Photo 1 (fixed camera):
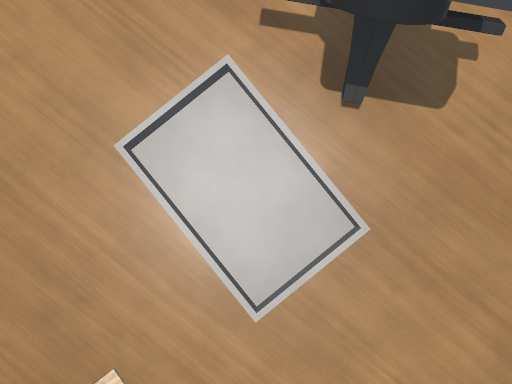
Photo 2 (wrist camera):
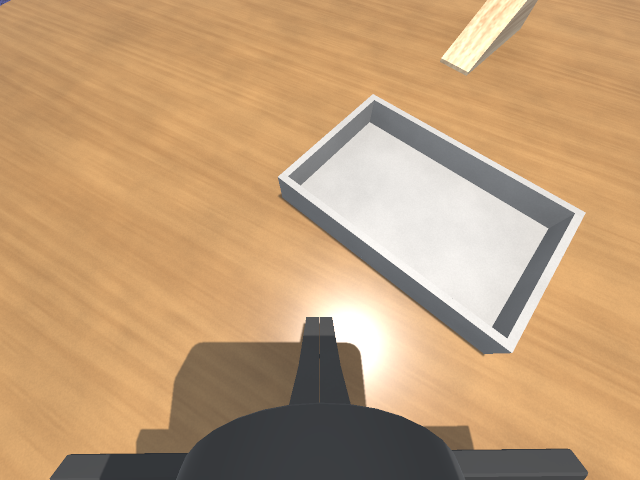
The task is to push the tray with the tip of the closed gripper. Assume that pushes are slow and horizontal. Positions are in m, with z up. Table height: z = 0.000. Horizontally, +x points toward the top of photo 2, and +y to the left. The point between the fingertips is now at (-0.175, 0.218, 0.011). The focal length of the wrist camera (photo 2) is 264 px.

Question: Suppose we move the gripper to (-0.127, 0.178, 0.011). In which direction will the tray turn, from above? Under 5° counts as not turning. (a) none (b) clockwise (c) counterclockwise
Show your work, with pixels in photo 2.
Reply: The push goes from (319, 325) to (394, 231).
In photo 2, it goes mostly up.
The center of mass is at (417, 208). Projected to the push's height, it's at (420, 203).
The push's line passes through the center of mass.
Pushing up, through the center of mass, slides it with almost no turn.
Answer: a

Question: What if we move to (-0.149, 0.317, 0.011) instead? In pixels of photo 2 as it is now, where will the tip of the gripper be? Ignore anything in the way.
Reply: (122, 270)

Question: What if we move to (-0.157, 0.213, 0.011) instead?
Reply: (329, 287)

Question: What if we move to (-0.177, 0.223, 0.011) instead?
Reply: (309, 330)

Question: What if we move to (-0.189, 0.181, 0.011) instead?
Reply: (404, 358)
